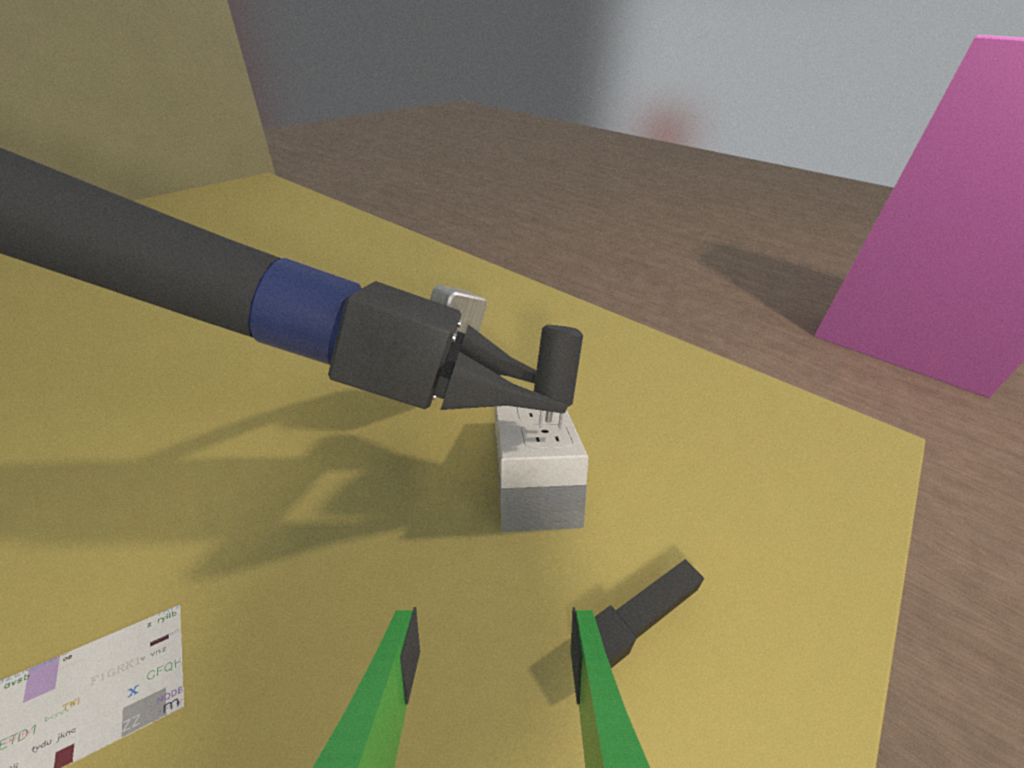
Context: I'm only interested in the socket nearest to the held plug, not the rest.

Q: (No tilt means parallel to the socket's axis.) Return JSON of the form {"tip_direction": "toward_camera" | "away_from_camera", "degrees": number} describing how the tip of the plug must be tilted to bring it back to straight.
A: {"tip_direction": "away_from_camera", "degrees": 8}
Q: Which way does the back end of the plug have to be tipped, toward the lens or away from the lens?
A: Toward the lens
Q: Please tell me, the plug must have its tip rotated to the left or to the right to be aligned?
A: To the right.
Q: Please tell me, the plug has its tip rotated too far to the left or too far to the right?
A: Too far to the left.
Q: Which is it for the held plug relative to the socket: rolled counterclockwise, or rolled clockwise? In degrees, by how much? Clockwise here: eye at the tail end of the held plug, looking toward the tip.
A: 4 degrees clockwise
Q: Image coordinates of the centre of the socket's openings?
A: x=546, y=435
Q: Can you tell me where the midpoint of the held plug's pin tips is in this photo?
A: x=548, y=424
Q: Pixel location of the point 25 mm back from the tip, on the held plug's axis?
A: x=554, y=387
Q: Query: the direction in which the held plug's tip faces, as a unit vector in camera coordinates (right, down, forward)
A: [-0.12, 0.97, 0.23]
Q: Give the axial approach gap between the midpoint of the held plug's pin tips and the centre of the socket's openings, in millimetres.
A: 8
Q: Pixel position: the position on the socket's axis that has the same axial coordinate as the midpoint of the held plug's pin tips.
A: x=546, y=424
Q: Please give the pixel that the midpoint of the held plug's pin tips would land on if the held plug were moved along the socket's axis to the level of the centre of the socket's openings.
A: x=548, y=435
